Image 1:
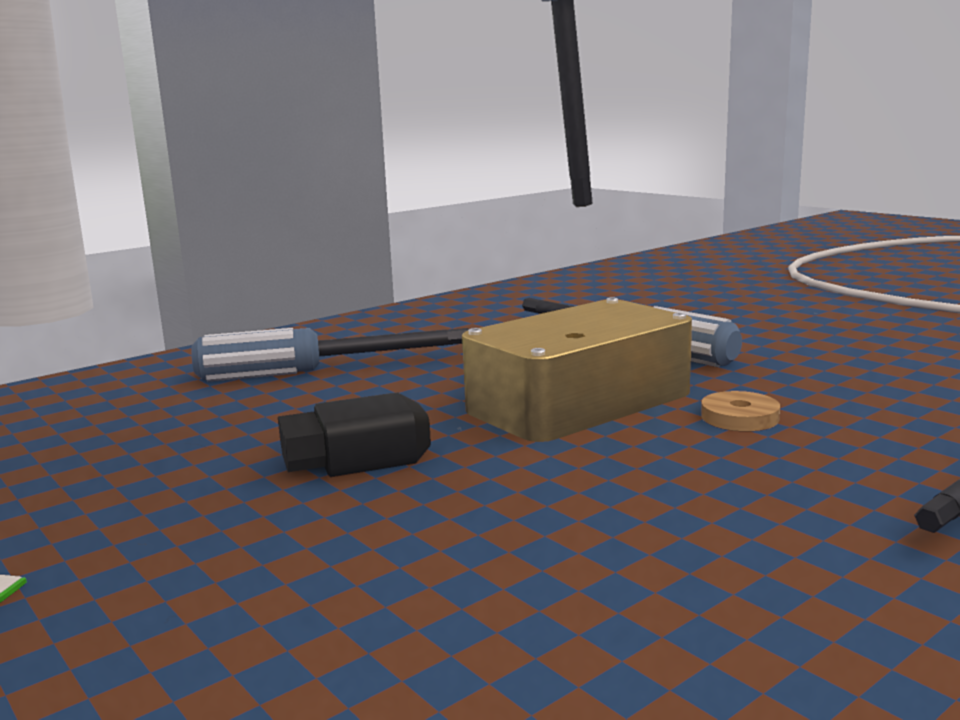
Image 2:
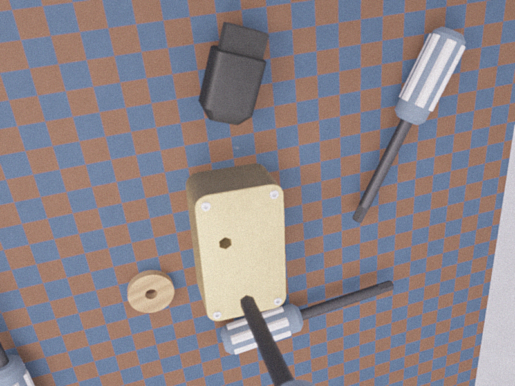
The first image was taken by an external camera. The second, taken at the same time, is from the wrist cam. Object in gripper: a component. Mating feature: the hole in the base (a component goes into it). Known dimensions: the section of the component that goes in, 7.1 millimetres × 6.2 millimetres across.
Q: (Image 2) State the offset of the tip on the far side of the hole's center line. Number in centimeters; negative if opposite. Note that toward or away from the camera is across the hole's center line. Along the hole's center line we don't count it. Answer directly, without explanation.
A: 0.3
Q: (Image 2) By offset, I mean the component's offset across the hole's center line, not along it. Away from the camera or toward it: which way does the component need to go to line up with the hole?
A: toward
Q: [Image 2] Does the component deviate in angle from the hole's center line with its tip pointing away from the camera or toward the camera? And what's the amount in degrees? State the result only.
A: away, 9°
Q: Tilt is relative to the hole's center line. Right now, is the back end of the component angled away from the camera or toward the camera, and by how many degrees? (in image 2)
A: Toward the camera, 9 degrees
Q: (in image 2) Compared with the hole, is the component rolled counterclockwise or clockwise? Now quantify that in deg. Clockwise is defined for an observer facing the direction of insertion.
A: 0°
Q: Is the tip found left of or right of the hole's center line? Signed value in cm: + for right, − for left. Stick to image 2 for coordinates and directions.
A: -0.2
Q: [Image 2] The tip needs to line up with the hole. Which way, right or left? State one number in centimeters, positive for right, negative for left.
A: 0.2
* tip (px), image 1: (582, 205)
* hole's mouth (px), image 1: (575, 335)
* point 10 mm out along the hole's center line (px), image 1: (574, 308)
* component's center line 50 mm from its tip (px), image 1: (567, 51)
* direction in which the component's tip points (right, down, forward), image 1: [0.14, 0.91, 0.40]
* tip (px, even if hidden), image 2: (246, 301)
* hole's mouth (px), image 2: (225, 243)
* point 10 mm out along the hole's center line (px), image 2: (229, 253)
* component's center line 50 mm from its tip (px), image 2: (277, 368)
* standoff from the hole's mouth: 4.6 cm
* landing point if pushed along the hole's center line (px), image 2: (223, 248)
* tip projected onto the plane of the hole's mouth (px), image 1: (583, 334)
